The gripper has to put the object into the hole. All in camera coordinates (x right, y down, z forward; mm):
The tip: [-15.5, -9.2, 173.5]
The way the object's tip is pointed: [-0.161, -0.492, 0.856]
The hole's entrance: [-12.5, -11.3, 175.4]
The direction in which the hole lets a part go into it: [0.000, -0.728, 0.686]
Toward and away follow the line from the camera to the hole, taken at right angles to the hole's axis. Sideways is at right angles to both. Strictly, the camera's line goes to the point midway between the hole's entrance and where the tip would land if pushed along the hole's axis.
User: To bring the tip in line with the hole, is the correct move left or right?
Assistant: right
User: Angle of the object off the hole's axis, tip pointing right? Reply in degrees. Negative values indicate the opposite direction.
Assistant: -7
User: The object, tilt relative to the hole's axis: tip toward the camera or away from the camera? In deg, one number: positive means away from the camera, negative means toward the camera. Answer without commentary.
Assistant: 18
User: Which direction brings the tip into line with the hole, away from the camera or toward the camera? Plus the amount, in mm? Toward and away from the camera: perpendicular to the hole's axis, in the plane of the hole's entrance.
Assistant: toward, 0.4 mm
